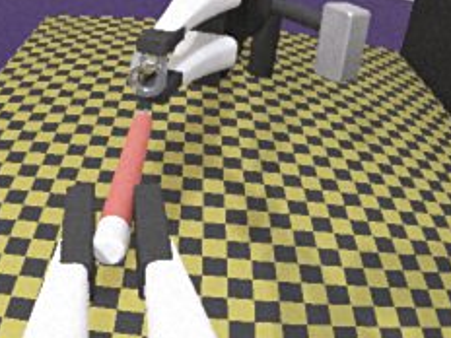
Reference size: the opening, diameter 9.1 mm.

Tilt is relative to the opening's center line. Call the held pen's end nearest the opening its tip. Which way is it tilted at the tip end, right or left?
right

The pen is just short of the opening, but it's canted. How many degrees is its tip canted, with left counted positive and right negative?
-3°

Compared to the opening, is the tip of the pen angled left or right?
Right.

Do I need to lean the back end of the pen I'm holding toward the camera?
No.

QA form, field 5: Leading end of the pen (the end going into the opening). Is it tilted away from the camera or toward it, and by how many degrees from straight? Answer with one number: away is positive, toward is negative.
8°

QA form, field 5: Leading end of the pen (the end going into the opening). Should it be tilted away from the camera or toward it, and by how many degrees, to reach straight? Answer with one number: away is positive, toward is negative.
-8°

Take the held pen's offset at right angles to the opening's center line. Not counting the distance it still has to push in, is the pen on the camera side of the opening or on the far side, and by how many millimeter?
On the far side, 13.0 mm.

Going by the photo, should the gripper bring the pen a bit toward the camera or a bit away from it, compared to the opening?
A bit toward the camera, 13.0 mm.
